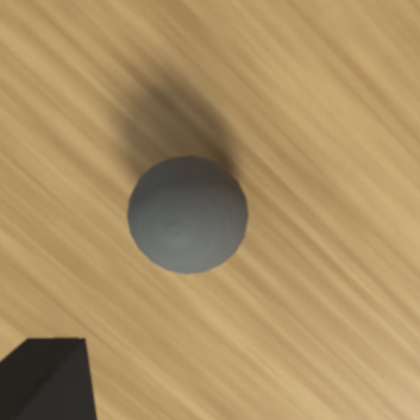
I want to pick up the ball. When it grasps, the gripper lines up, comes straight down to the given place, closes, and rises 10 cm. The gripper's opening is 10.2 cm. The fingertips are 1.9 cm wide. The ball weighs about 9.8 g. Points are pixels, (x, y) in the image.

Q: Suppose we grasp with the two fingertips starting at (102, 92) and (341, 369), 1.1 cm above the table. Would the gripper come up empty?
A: No
